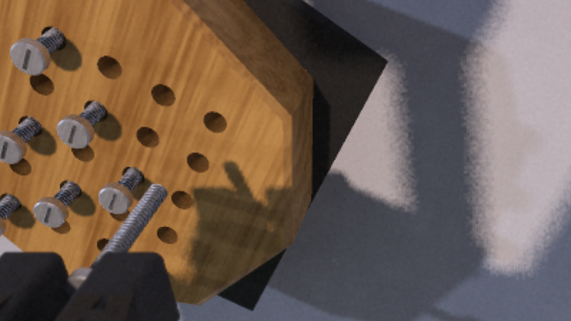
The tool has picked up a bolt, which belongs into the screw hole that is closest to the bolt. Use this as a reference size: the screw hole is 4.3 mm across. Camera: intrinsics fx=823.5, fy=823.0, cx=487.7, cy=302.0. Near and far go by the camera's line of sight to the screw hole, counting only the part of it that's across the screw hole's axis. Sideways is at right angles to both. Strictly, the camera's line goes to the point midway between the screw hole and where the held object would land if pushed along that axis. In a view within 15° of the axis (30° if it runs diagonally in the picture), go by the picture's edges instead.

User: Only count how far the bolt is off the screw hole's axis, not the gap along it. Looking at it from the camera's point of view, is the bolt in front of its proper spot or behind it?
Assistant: behind
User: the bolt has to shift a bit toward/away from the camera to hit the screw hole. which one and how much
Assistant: toward, 2.4 mm
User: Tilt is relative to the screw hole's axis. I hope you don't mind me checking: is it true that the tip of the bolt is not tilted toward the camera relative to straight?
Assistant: No
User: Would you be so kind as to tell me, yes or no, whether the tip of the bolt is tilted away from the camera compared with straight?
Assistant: No
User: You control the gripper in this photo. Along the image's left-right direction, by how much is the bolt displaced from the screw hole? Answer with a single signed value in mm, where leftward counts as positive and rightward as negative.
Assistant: +0.9 mm
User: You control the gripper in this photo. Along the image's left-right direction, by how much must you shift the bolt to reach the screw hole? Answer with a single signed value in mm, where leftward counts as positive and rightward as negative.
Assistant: -0.9 mm
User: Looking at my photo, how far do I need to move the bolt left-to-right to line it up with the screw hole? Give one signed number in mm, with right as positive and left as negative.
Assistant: +0.9 mm
